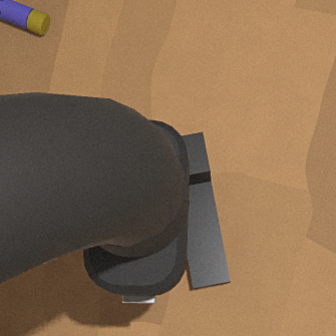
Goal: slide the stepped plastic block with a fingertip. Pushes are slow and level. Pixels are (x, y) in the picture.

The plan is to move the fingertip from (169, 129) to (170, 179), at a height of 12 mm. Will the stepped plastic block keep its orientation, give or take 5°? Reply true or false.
false

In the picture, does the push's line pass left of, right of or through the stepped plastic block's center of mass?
Left of it

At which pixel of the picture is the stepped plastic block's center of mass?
(194, 195)

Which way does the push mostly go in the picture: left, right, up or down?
down
